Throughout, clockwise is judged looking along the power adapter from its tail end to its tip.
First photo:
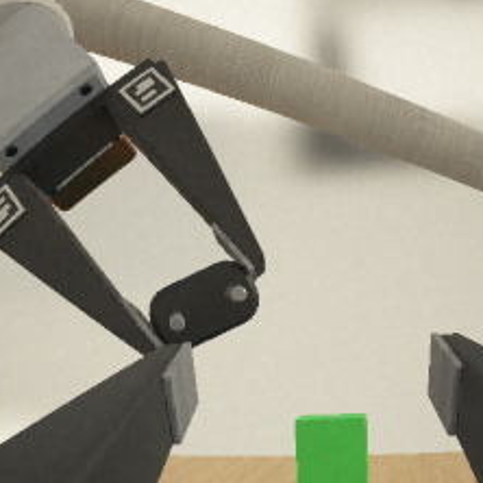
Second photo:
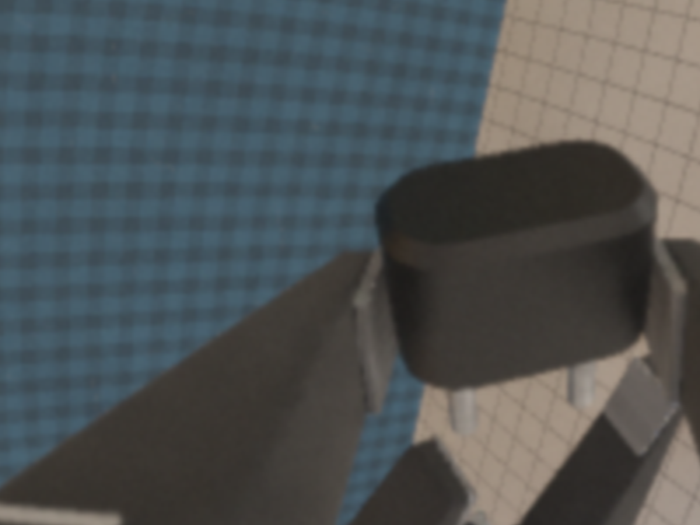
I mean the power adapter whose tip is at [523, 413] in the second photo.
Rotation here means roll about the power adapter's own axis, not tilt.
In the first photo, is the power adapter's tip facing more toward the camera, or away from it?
toward

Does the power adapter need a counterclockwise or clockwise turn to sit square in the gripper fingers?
clockwise

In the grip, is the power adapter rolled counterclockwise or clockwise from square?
counterclockwise
